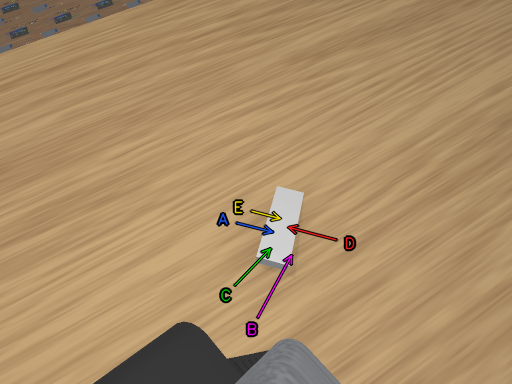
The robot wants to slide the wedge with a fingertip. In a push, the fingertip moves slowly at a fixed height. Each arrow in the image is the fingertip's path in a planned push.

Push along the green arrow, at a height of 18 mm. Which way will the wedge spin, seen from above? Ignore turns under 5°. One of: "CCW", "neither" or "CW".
neither
